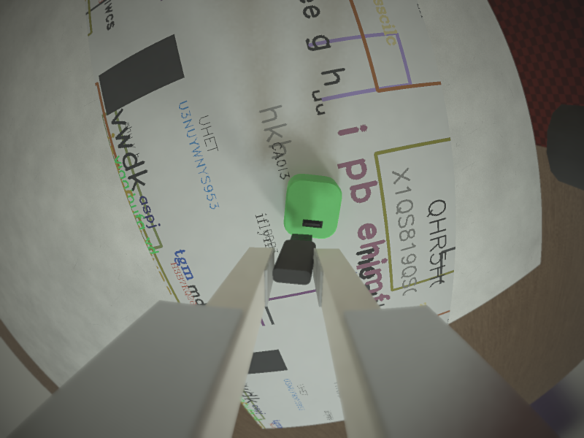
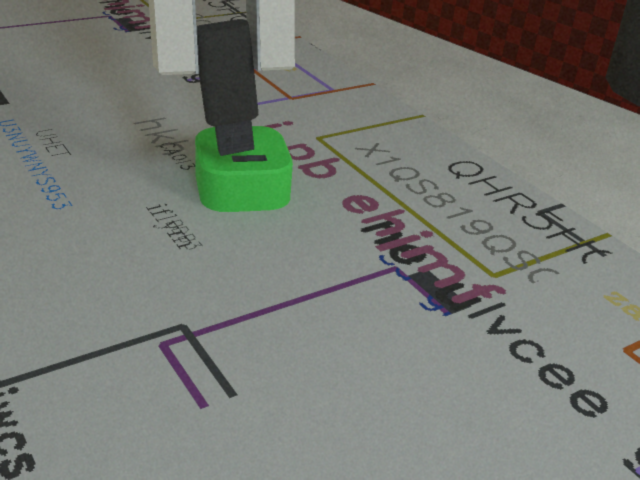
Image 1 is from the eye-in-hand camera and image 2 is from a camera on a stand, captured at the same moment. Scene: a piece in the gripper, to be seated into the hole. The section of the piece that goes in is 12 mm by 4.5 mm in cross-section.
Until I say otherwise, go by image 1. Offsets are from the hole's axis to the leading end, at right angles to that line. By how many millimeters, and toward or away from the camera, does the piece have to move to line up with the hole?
5 mm toward the camera.
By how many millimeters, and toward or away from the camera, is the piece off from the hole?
5 mm away from the camera.
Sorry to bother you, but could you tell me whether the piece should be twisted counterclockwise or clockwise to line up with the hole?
Clockwise
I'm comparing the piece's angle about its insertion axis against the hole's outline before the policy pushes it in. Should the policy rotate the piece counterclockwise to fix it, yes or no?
No.
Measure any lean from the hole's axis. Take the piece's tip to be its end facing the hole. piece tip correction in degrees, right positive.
-7.5
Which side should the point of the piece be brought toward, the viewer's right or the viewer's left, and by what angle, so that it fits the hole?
The viewer's left, 7.5°
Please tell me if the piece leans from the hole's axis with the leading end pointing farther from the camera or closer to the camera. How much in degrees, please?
1.9 degrees farther
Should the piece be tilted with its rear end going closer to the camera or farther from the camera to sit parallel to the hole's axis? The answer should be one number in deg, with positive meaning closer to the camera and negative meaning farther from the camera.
-1.9
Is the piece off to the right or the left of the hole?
It's off to the left.
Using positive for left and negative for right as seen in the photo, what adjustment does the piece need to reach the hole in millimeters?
-7 mm
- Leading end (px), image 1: (302,237)
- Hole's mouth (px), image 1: (312,223)
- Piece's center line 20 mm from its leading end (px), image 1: (298,252)
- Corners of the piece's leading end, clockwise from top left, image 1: (292,233), (312,234), (312,241), (292,240)
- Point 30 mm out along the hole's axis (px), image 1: (316,245)
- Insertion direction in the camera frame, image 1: [0.02, -0.34, 0.94]
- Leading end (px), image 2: (236,150)
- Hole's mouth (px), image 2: (249,158)
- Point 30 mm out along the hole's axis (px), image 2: (252,78)
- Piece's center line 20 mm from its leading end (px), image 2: (229,96)
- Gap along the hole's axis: 7 mm
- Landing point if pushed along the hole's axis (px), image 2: (235,167)
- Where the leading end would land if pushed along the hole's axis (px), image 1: (301,232)
